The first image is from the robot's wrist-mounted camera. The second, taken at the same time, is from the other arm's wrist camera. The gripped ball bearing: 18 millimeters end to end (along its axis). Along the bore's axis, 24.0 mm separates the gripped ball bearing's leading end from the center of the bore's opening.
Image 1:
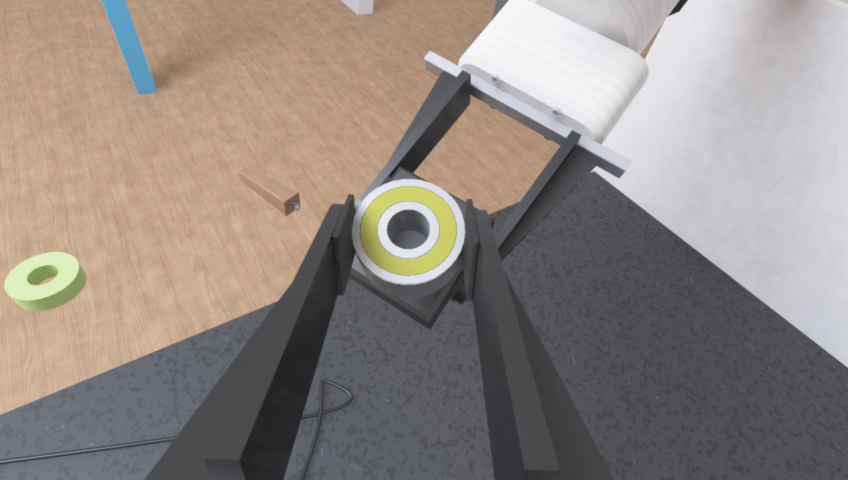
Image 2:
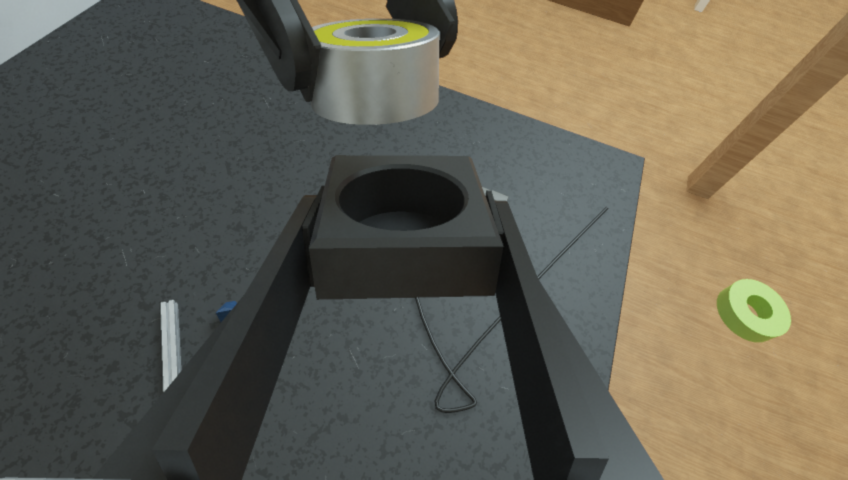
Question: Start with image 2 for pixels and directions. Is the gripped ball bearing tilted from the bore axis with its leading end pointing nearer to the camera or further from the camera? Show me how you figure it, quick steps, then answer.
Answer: Leading end at (375, 99)
10 mm back along its center line: (372, 64)
If it were straight, that would be at (374, 64)
The difference has a component of 0.2 px nearer to the camera
At about 0.91 px/mm, that's 0.2 / 0.91 = 0.2 mm
Its back end leans asin(0.2 / 10) = 1° that way, so its leading end points further from the camera
So: Further
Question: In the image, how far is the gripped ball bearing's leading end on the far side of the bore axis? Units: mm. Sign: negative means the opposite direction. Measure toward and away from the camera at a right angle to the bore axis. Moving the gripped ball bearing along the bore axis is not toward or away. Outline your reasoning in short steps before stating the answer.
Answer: Image 2: leading end at (375, 99), bore at (402, 193)
Image 1: leading end at (410, 248), bore at (416, 234)
Let g be the gap along the axis, d the offset away from image 2's camera, and s the offset to the right in image 2
s ≈ -7.6 mm
In image 2 it looks 27.3 mm out along the axis: 0.87 g + 0.49 d + 0.02 s = 27.3
In image 1 it looks -4.6 mm out along the axis: 0.38 g - 0.68 d + 0.62 s = -4.6
Solving: g = 24.1 mm, d = 13.3 mm
So: 13.3
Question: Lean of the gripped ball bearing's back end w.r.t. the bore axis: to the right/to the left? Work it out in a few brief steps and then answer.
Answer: Leading end at (375, 99)
10 mm back along its center line: (372, 64)
If it were straight, that would be at (374, 64)
The difference has a component of 1.6 px to the left
At about 3.58 px/mm, that's 1.6 / 3.58 = 0.4 mm
Its back end leans asin(0.4 / 10) = 2° that way, so its leading end points to the right
So: Left
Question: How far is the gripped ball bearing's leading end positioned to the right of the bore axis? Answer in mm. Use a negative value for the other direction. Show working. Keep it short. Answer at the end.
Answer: Leading end at (375, 99), bore at (402, 193)
Gap along the axis ≈ 24.0 mm
Pushed straight in, it lands at (377, 173)
Its miss has a component of 24.1 px to the left
Scale that way ≈ 3.18 px/mm
Offset = 24.1 / 3.18 = 7.6 mm
So: -7.6
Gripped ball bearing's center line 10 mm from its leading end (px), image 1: (409, 238)
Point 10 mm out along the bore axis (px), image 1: (415, 225)
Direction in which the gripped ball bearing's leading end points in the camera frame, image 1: [-0.01, 0.37, 0.93]
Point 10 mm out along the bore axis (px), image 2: (402, 163)
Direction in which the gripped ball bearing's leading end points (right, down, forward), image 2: [0.01, 0.80, 0.60]
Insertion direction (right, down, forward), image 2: [-0.04, 0.81, 0.58]
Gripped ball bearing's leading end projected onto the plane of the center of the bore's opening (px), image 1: (414, 268)
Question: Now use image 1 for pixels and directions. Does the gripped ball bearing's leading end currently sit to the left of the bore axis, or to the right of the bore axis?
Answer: Left
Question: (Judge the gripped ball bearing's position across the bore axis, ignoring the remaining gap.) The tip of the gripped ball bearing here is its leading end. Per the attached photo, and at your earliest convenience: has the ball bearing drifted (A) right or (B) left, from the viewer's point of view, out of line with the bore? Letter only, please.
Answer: B
